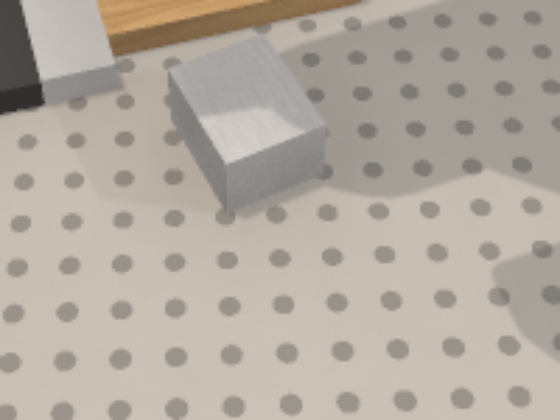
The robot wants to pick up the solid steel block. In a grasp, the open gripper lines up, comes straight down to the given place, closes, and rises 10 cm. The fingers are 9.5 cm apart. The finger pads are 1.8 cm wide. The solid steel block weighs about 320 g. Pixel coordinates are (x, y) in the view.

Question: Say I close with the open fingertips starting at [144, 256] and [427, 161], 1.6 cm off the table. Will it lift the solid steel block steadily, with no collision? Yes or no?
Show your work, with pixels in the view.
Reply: Way in: clear.
Between the pads: nothing. They close 0.7 cm to the side of it.
Answer: No
